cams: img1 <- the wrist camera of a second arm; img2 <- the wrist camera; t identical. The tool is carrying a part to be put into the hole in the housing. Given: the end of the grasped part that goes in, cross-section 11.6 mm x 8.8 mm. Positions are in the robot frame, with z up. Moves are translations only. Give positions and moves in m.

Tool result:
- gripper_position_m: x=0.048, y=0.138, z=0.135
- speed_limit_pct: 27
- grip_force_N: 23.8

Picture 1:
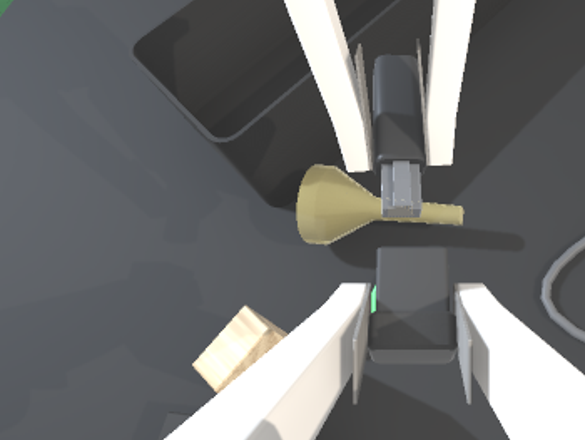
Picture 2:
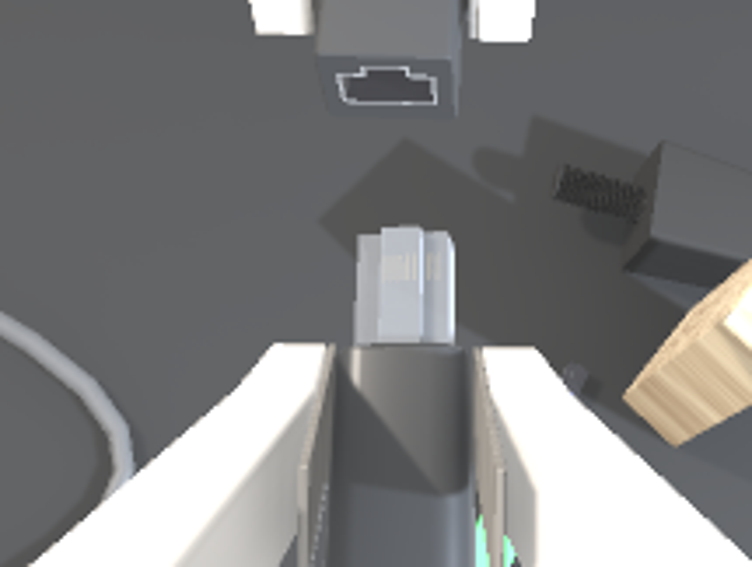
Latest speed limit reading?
27%
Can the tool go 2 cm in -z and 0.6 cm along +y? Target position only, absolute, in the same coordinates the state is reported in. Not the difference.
x=0.048, y=0.144, z=0.115
